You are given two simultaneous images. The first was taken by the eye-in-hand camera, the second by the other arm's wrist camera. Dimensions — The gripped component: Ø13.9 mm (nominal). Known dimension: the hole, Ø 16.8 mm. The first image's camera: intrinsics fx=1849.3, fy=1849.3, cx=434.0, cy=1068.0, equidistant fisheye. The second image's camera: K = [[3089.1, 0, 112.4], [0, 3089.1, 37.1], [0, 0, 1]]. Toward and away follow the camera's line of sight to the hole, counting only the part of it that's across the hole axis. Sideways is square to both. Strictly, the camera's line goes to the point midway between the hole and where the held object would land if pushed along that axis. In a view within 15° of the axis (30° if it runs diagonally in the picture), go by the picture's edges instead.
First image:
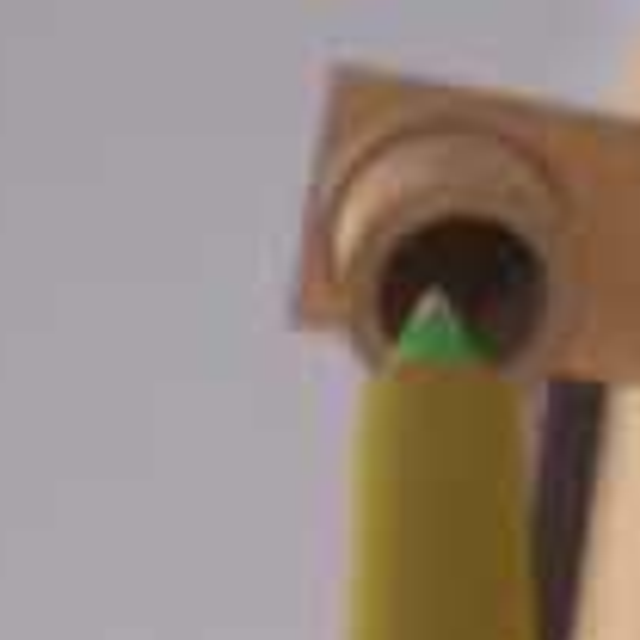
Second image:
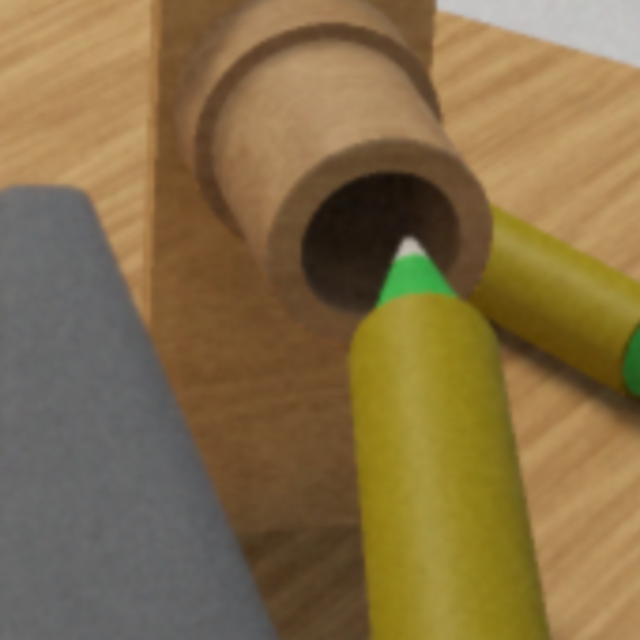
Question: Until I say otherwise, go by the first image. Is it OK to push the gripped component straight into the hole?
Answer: Not yet. Swing the gripped component's rear end 2° right and 12° toward the top of the picture, pivoting on its leading end. Shift the gripped component 0.0030 m right and 0.0016 m toward the bottom of the picture. Then push it straight in.
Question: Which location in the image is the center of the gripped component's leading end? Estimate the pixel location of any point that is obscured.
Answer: (434, 298)
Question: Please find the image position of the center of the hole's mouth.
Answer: (463, 297)
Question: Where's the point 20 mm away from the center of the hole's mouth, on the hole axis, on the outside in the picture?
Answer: (476, 354)
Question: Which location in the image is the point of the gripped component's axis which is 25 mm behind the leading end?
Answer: (434, 434)
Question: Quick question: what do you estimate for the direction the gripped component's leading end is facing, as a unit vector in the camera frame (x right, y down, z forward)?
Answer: [0.00, -0.77, 0.64]
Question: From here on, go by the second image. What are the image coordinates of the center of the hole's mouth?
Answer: (381, 246)
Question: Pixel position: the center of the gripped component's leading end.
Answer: (409, 245)
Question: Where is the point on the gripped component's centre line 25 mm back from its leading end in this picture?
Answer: (425, 366)
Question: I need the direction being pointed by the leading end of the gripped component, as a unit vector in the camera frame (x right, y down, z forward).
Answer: [0.03, -0.38, 0.92]
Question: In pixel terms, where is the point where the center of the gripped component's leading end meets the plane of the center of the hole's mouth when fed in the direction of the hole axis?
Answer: (392, 217)
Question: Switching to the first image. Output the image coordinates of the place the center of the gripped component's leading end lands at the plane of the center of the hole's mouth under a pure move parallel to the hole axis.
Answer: (431, 282)
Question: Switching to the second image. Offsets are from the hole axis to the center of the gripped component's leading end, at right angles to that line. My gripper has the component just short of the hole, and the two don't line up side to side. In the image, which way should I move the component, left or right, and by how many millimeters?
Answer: Left, 2.5 mm
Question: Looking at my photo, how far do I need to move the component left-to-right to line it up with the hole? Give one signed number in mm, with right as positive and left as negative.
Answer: -2.5 mm
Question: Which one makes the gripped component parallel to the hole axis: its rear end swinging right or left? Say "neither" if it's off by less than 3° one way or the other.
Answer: right
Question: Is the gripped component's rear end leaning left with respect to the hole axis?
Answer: yes
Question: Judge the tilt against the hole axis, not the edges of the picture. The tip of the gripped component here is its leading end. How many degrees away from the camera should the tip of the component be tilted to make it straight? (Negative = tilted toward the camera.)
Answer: -7°
